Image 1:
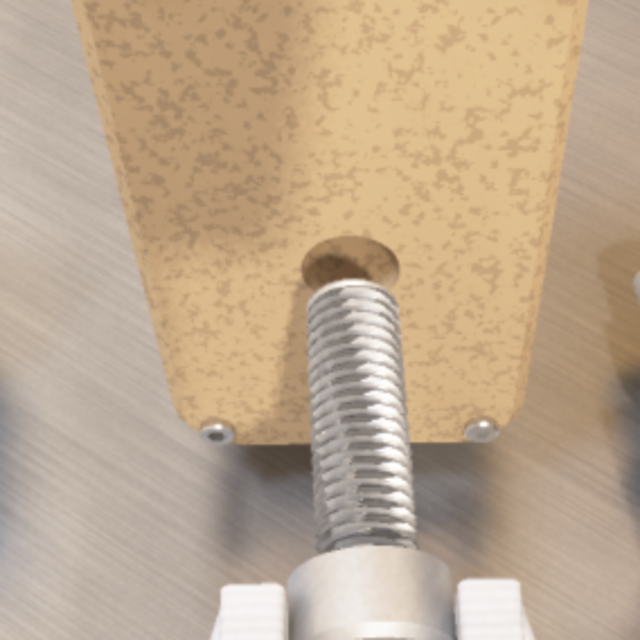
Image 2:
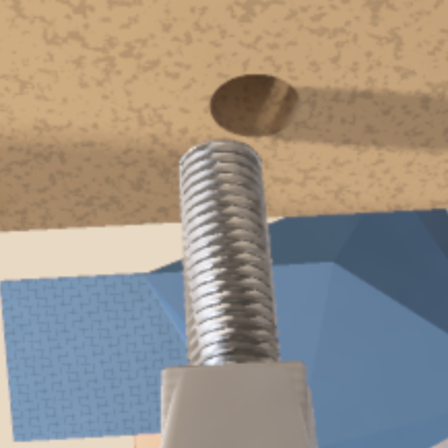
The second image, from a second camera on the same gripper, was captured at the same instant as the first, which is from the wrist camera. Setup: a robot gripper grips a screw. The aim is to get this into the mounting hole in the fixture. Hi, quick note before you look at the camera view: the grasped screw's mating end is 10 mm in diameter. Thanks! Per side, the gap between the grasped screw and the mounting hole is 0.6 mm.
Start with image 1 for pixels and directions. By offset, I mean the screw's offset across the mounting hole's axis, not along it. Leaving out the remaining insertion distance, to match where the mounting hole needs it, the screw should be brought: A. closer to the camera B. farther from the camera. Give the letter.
B
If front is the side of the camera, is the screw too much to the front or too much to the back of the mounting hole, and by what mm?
Too much to the front, 4.5 mm.
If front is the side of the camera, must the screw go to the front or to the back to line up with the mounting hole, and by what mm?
To the back, 4.5 mm.
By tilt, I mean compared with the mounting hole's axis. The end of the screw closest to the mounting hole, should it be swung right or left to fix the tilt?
It should be swung right.
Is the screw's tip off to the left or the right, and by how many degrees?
The left, 2.6°
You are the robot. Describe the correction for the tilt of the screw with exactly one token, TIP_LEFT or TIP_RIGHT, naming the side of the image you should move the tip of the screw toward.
TIP_RIGHT
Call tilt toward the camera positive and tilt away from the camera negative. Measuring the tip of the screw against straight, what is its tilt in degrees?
+1.8°
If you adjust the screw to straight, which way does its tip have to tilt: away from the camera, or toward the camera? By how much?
Away from the camera, 1.8 degrees
